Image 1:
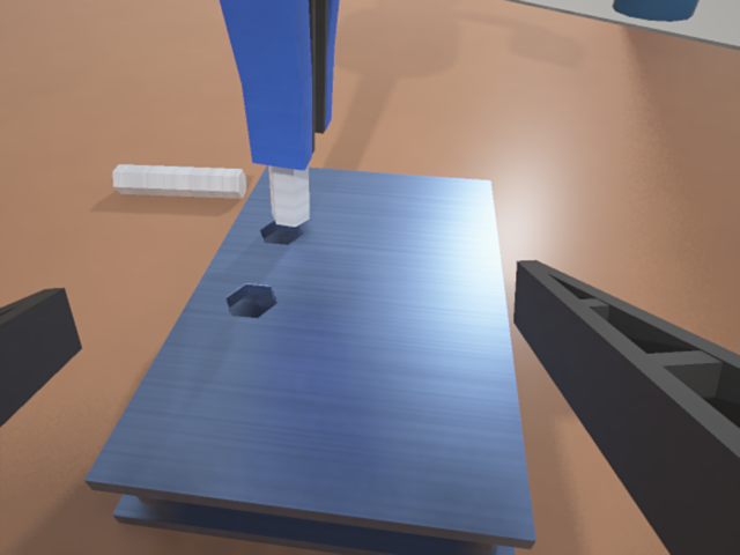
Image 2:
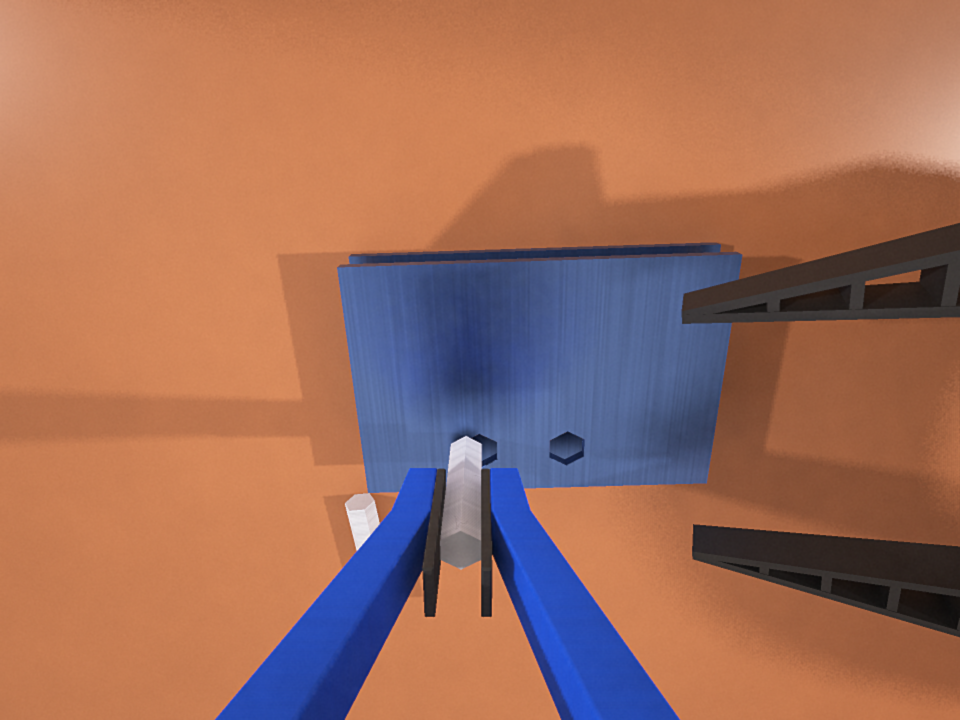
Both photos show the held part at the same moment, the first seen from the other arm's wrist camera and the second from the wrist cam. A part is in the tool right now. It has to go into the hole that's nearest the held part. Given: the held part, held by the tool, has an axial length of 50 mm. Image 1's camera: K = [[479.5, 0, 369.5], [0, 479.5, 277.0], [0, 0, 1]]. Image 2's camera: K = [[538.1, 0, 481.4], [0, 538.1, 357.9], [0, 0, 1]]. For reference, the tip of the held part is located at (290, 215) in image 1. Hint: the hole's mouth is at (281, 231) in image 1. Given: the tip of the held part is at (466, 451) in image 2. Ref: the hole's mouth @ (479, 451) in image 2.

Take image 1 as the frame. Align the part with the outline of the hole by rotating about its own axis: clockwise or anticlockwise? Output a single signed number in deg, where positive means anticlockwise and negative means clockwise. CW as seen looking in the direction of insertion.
2

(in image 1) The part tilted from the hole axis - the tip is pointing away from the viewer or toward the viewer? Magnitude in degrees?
1 deg away

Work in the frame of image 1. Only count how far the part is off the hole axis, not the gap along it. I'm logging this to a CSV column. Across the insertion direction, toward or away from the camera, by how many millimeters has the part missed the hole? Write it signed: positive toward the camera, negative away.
-3.7

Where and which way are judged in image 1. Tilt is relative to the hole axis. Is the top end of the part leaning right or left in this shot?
Right.

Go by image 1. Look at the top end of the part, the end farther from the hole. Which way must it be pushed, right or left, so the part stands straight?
Left
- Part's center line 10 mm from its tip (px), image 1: (289, 187)
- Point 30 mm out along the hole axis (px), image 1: (269, 139)
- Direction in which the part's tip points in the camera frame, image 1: [-0.08, 0.74, 0.67]
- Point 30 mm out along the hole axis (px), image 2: (479, 507)
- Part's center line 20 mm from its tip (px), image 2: (464, 484)
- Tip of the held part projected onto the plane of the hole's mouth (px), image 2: (466, 447)
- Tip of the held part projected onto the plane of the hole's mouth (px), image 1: (291, 223)

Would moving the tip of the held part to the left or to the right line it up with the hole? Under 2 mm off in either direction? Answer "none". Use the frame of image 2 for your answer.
Right
